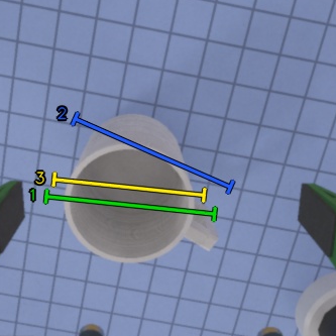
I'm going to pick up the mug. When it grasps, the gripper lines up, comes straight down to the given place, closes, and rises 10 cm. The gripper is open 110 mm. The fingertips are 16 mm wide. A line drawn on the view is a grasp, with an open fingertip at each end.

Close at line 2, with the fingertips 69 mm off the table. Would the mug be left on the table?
Yes.
